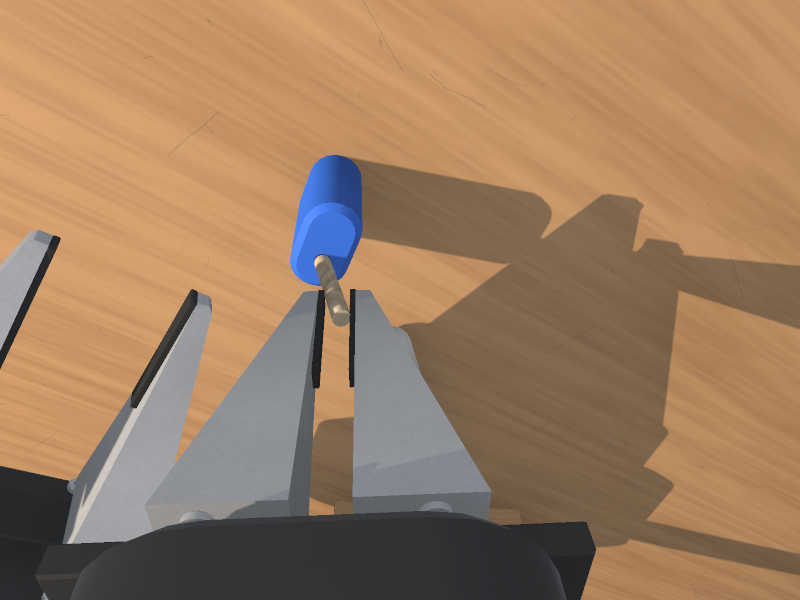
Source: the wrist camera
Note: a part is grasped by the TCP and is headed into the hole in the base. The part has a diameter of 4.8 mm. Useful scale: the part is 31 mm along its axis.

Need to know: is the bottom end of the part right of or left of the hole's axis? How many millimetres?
0 mm
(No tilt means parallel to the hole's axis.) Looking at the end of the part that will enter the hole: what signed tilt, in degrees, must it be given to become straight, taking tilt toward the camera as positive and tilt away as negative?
5°
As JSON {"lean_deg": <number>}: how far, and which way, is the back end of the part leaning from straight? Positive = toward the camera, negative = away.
{"lean_deg": 5}
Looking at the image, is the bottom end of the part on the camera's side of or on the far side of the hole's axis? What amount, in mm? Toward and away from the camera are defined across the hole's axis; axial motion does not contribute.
0 mm
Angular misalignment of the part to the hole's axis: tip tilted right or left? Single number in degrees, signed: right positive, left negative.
-11
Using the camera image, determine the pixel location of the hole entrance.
(322, 261)
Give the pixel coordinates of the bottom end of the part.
(322, 262)
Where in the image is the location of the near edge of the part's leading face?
(322, 255)
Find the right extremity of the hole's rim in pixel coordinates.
(331, 262)
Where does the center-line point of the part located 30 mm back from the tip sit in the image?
(340, 316)
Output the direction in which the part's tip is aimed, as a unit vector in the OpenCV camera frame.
[-0.25, -0.50, 0.83]
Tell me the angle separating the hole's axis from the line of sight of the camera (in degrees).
31°
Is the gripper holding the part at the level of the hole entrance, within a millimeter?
yes
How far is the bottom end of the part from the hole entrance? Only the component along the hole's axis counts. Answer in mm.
1 mm
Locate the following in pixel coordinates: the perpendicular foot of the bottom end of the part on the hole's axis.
(322, 262)
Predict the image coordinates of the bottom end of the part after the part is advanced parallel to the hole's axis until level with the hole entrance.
(322, 261)
